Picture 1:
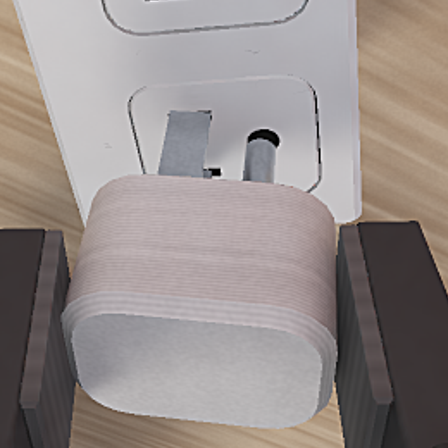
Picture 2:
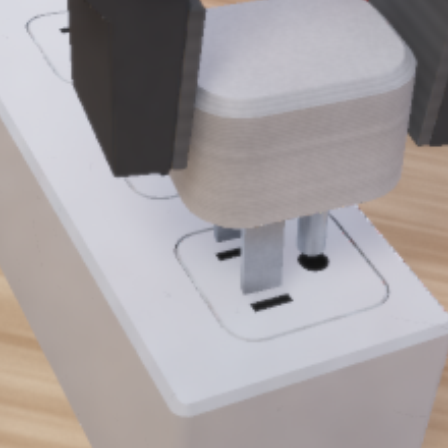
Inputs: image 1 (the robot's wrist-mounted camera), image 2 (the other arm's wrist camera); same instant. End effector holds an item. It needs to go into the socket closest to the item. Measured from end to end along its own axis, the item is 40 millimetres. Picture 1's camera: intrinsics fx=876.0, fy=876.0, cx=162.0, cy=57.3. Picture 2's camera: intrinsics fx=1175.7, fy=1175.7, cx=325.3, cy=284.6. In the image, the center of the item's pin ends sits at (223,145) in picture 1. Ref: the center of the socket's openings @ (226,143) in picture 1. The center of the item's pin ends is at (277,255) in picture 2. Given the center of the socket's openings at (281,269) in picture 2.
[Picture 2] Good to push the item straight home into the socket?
No. Swing the item's back end 4° right and 2° farther from the camera, pivoting on its tip. Roll it 6° counterclockwise, as seen from its back end. Move the item 1.1 mm right and 1.1 mm closer to the camera. Then slide it straight in.
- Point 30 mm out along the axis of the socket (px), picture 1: (224,298)
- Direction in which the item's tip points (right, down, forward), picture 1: [0.14, -0.62, 0.77]
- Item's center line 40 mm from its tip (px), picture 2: (287,43)
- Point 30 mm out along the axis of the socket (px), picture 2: (303,115)
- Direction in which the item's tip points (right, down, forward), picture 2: [-0.06, 0.71, 0.70]
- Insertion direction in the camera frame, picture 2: [-0.13, 0.73, 0.67]
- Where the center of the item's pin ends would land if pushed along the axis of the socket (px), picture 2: (275,264)
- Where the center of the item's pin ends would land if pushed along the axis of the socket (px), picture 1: (223,137)
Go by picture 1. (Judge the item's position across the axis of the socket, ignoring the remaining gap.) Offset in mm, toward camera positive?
1.4 mm
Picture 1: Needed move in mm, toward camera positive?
-1.4 mm
